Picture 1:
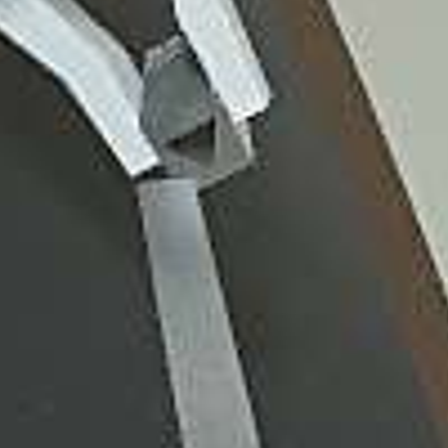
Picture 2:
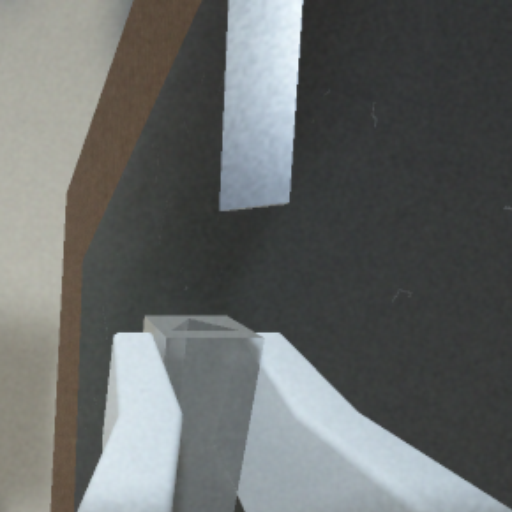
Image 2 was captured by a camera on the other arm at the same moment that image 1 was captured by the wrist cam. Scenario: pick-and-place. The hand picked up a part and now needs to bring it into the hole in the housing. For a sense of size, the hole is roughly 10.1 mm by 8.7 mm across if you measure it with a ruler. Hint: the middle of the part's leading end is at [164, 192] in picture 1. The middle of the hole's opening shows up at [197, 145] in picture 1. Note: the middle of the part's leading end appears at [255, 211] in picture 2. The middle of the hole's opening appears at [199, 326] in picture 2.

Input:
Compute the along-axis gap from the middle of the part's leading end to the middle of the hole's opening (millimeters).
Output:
17 mm
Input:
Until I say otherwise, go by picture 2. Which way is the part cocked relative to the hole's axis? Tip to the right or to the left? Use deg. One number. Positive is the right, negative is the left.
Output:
5.2
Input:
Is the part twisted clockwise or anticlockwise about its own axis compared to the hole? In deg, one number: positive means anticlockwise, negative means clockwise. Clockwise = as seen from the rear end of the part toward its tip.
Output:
-27.9
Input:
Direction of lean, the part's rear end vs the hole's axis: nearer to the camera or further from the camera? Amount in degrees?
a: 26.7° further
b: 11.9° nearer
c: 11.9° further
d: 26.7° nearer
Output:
c
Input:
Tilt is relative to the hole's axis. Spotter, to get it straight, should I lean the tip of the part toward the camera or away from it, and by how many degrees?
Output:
Away from the camera, 11.9°
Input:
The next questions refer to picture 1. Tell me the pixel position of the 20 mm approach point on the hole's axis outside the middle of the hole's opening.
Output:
[199, 192]
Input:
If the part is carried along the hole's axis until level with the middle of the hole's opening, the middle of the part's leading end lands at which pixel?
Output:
[165, 153]
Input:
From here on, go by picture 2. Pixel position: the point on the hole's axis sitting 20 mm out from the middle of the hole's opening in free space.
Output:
[217, 184]
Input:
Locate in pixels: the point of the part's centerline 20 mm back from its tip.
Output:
[263, 53]
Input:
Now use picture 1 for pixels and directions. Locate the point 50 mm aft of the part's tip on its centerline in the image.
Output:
[214, 428]
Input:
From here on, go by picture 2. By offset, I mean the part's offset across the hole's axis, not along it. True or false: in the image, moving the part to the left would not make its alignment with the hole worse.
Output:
True
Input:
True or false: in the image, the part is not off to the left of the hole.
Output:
True
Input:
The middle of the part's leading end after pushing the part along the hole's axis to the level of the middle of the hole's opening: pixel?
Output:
[237, 328]
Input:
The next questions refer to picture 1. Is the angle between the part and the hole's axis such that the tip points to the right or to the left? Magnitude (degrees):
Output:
left, 6.9°
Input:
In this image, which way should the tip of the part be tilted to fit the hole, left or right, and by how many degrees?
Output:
Right, 6.9 degrees
